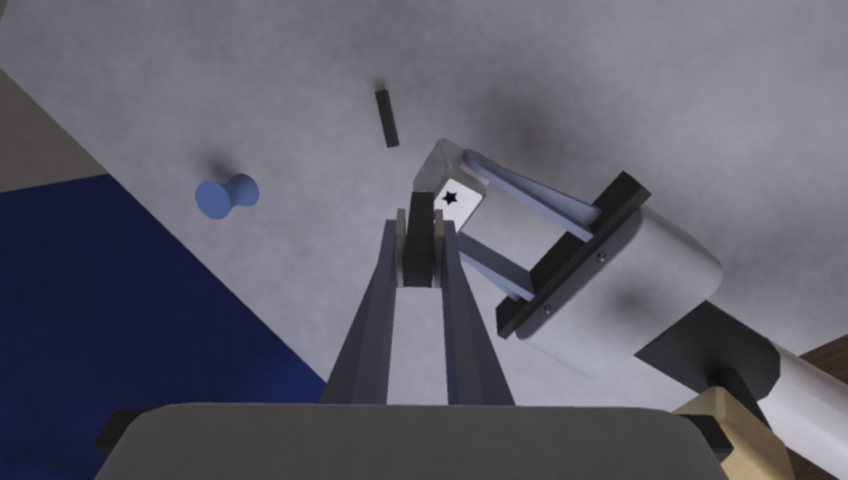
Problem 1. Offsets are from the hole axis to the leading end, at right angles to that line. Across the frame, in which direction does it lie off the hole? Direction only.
left
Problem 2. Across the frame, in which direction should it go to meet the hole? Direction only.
right
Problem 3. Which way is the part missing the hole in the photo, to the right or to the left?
It's missing it to the left.
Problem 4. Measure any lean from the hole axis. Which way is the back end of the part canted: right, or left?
It's canted left.
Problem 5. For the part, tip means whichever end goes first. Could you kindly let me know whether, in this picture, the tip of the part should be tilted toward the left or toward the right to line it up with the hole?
The tip should be tilted toward the left.
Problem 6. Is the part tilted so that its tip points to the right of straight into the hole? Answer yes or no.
yes
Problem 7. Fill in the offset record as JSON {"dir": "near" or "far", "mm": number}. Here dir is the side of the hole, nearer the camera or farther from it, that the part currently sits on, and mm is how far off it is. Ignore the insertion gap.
{"dir": "near", "mm": 5.1}
